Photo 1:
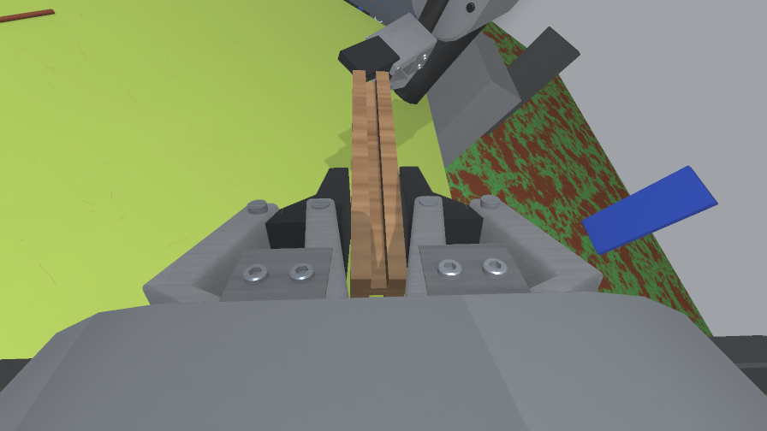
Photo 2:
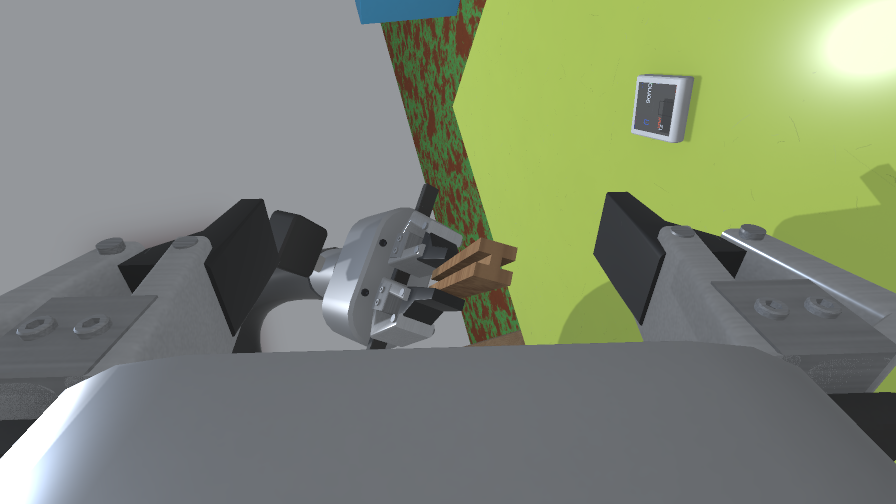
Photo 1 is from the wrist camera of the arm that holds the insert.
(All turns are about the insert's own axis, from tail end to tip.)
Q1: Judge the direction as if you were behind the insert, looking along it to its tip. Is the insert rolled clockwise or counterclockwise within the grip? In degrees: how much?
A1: Clockwise, 4 degrees
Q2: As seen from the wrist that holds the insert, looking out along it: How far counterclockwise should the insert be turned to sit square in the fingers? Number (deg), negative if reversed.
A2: 4
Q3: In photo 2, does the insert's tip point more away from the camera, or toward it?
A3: Toward
